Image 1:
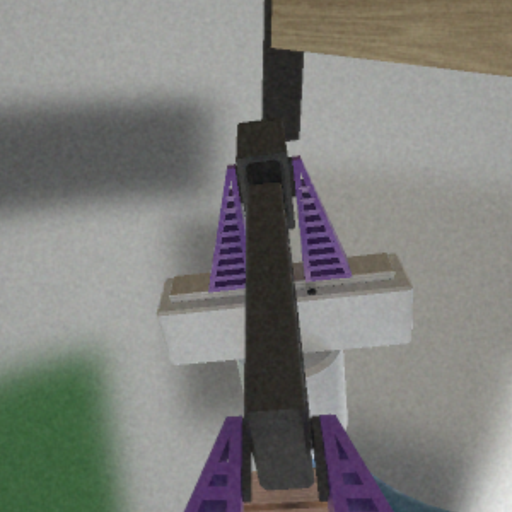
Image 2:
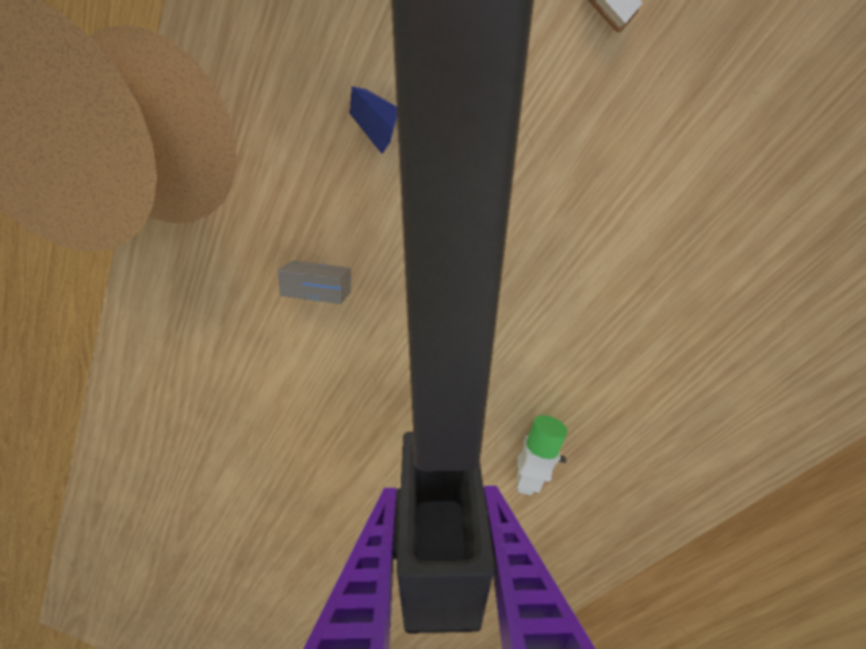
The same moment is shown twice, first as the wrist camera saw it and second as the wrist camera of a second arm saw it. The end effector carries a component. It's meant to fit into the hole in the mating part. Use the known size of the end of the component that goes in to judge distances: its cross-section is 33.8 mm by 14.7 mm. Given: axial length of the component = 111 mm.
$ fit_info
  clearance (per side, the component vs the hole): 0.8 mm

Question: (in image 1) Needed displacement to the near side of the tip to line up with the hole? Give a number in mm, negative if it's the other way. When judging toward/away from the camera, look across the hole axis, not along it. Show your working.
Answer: Image 1: tip at (268, 216), hole at (266, 195)
Image 2: tip at (444, 413), hole at (442, 491)
Let g be the gap along the axis, d the offset away from image 1's camera, and s the offset to the right in image 1
s ≈ 0.0 mm
In image 1 it looks 9.1 mm out along the axis: 0.51 g + 0.86 d = 9.1
In image 2 it looks 18.3 mm out along the axis: 0.5 g - 0.86 d = 18.3
Solving: g = 27.1 mm, d = -5.5 mm
So: -5.5
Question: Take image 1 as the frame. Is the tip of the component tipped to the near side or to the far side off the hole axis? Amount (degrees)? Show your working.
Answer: Tip at (268, 216)
50 mm back along its center line: (272, 294)
If it were straight, that would be at (273, 294)
The difference has a component of 0.5 px to the near side
At about 2.16 px/mm, that's 0.5 / 2.16 = 0.2 mm
Its back end leans asin(0.2 / 50) = 0° that way
So: 0°
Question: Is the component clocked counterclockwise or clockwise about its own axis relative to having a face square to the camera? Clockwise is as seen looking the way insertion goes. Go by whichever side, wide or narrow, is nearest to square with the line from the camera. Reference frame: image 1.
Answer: Counterclockwise
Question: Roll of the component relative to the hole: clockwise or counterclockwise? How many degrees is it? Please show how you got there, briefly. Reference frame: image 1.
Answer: Across its tip, its midline runs from (253, 218) to (282, 215)
Matched to the hole, that would run from (253, 218) to (282, 215)
So it's rolled about 0°
So: 0°
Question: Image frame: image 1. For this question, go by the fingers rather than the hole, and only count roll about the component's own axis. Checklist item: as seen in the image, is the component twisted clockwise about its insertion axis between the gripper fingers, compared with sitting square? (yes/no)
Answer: No
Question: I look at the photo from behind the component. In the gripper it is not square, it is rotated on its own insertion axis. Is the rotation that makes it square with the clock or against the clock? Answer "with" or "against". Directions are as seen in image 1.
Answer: with
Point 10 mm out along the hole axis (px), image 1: (267, 206)
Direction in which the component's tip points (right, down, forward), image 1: [0.02, -0.57, 0.82]
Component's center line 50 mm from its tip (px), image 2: (448, 227)
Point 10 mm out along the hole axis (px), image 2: (442, 471)
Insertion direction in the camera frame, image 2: [0.00, 0.80, 0.60]
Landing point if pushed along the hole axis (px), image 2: (442, 474)
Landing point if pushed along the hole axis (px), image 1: (266, 185)
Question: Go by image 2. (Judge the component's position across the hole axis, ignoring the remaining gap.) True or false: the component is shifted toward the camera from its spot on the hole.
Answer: False
